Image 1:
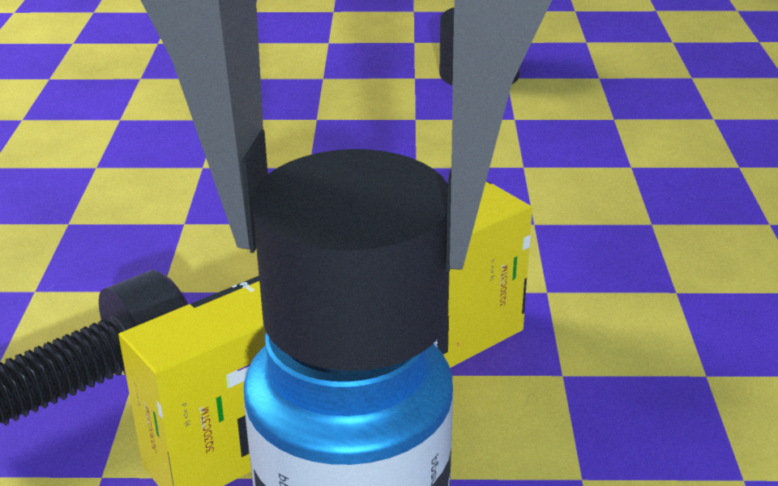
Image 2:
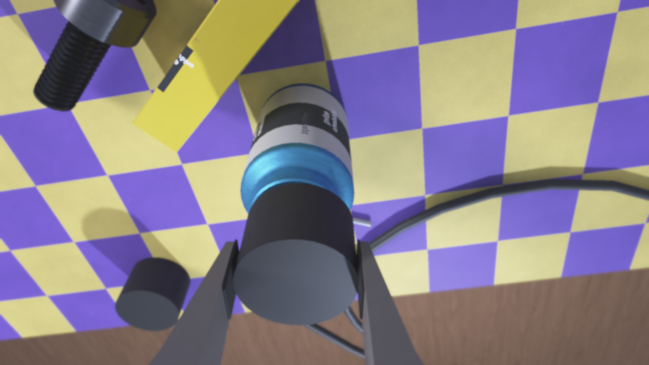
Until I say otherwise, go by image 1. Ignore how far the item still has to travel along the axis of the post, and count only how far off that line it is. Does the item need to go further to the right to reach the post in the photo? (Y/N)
N
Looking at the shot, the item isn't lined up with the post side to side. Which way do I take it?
Left
